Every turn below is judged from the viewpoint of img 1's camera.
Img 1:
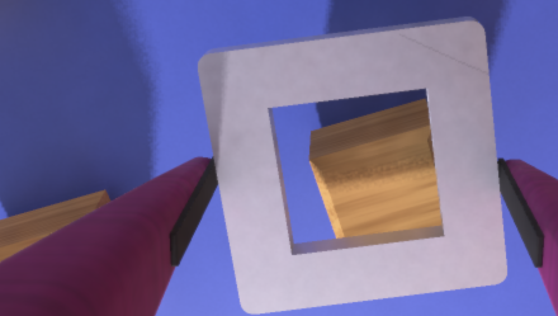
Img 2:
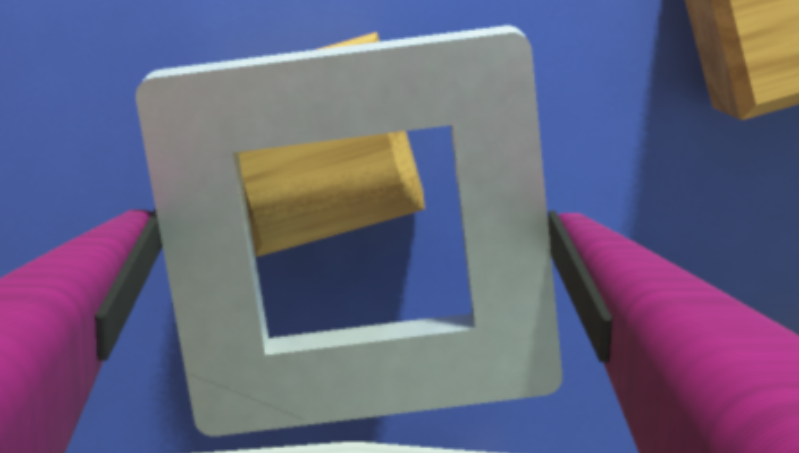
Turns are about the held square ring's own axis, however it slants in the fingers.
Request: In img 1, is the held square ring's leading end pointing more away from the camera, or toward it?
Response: Away
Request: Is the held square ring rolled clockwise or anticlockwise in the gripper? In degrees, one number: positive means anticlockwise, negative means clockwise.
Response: 8
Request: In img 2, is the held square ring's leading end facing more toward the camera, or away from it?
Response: Away
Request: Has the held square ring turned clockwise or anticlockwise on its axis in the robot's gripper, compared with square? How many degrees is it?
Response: Anticlockwise, 8°
